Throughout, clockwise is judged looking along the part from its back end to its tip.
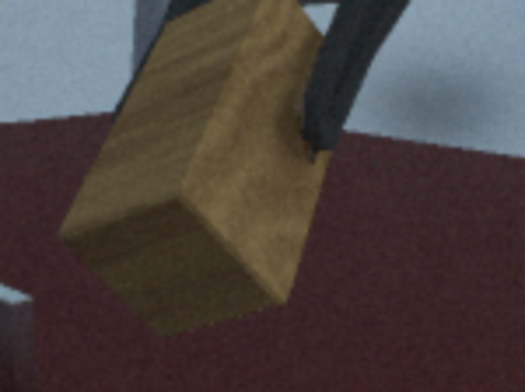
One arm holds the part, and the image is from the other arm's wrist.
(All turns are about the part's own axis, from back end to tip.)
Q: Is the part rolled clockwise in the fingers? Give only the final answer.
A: Yes
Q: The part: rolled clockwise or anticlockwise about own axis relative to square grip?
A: Clockwise
